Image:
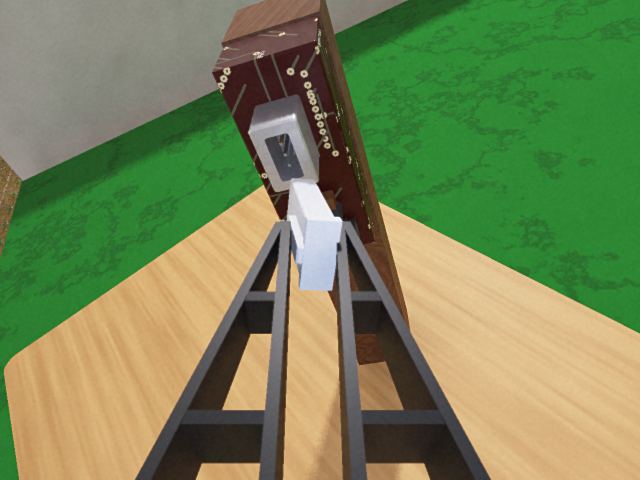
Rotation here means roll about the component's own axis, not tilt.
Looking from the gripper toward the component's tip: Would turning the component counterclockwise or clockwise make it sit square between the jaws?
counterclockwise
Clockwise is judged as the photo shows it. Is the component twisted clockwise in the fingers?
yes
